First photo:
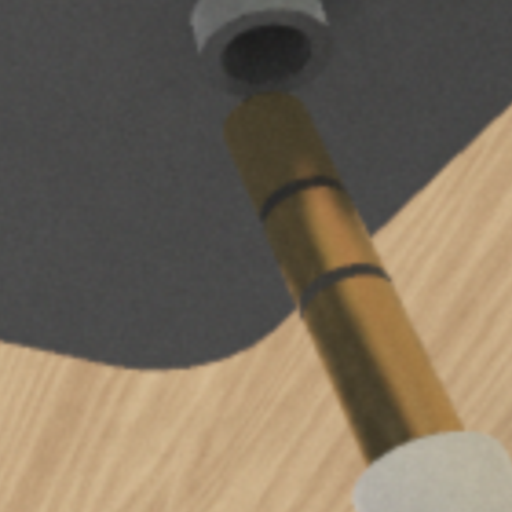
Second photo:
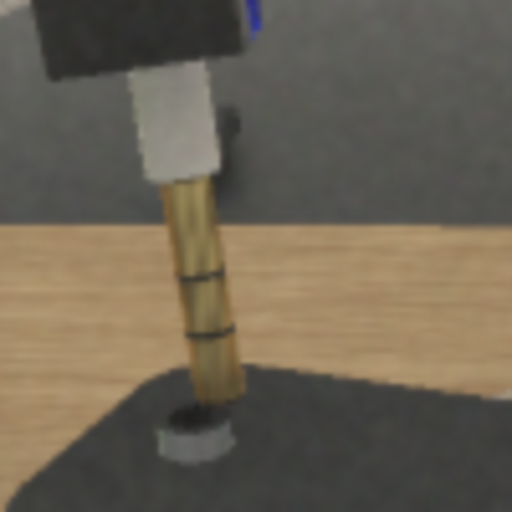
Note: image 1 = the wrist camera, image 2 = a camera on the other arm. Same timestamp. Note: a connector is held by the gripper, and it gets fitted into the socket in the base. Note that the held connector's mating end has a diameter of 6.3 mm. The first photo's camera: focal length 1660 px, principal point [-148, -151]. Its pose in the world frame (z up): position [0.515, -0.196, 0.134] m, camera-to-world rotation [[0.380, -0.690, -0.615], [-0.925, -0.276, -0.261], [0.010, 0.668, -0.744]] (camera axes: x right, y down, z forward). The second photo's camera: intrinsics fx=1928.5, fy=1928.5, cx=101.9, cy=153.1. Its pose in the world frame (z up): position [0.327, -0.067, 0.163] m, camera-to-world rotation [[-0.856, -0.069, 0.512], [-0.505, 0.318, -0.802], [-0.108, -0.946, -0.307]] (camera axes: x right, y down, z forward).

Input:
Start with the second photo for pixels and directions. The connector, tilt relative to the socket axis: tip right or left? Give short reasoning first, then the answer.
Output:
Tip at [221, 401]
30 mm back along its center line: [183, 171]
If it were straight, that would be at [199, 178]
The difference has a component of 15.3 px left
At about 8.12 px/mm, that's 15.3 / 8.12 = 1.9 mm
Its tail end leans asin(1.9 / 30) = 4° that way, so its tip points right
Final answer: Right
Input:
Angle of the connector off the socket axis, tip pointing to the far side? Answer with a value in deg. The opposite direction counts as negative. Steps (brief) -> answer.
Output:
If it were straight, the connector would be seen about 64° from end-on
It's seen about 73° from end-on
Its tail end leans 73 - 64 = 9° to the far side, so its tip points to the near side
Final answer: -9
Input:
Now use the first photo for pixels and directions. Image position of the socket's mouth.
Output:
[266, 54]
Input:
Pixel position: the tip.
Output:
[260, 113]
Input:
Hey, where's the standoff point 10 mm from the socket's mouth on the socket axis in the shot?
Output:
[295, 165]
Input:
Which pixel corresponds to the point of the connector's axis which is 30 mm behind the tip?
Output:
[429, 478]
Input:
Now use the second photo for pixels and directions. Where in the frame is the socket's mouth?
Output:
[192, 417]
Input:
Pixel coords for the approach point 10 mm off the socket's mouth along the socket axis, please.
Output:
[185, 345]
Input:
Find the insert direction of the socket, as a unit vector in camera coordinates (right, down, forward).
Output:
[0.11, 0.95, 0.31]
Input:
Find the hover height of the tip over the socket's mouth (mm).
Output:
2.3 mm
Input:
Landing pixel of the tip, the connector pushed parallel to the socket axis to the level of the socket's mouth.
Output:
[223, 417]
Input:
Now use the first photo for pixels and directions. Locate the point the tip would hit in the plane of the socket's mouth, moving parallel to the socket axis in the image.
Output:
[254, 89]
